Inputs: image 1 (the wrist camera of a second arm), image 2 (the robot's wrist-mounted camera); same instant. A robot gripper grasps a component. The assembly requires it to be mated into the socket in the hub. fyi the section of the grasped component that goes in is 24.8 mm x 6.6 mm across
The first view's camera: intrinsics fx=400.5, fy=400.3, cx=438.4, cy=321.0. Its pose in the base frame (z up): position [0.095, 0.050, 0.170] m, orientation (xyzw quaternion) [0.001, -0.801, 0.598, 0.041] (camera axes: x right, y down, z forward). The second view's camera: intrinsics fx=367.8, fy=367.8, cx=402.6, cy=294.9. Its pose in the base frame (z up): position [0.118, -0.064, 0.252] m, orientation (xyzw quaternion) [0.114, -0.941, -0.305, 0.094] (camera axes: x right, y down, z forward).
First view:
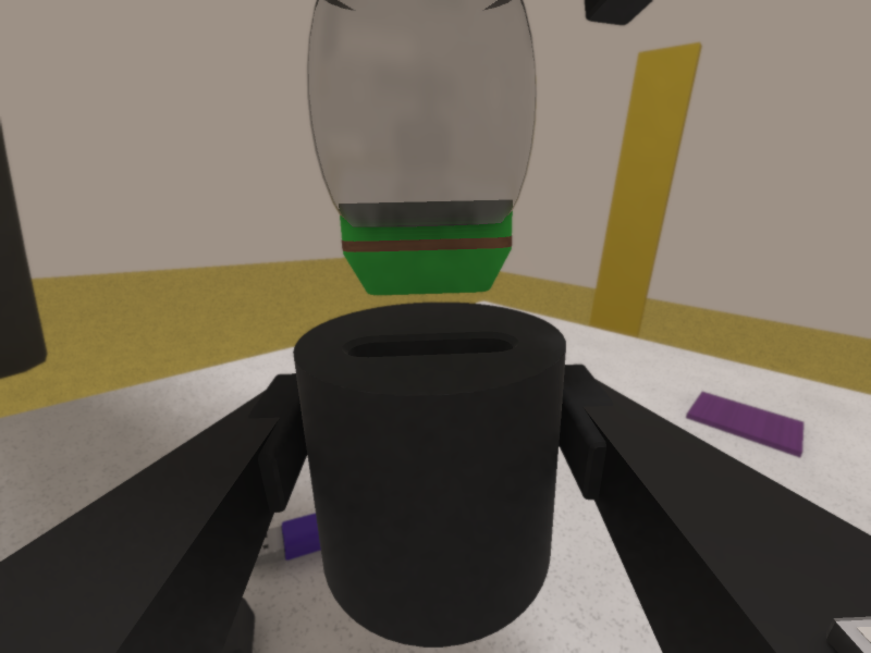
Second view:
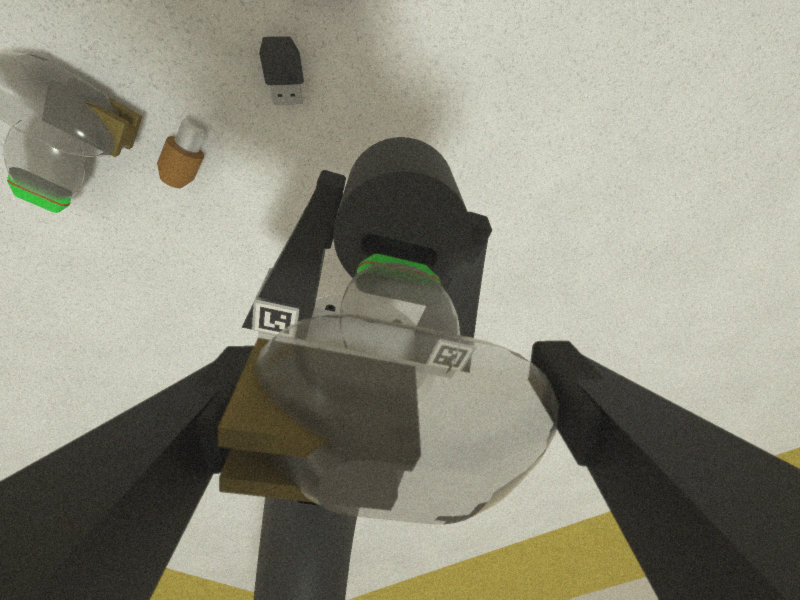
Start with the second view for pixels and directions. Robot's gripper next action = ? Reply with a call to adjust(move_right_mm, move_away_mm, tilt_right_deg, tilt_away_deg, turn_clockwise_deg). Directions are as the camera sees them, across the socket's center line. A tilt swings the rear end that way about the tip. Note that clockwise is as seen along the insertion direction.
adjust(0.0, 0.2, 0, 0, 0)
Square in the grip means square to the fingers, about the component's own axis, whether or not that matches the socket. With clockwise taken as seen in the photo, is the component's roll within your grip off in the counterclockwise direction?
No
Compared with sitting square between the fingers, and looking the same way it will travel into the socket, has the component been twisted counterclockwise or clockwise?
clockwise
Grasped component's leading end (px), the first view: [428, 290]
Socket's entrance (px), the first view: [430, 343]
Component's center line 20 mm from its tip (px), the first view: [424, 147]
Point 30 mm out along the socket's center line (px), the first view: [424, 135]
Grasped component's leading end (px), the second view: [399, 266]
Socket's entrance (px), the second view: [399, 253]
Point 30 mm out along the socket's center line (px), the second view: [400, 310]
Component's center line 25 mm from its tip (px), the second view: [400, 318]
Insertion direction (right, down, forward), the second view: [-0.02, -0.58, 0.81]
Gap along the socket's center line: 8.5 mm
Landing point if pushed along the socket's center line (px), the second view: [399, 252]
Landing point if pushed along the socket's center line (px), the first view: [430, 342]
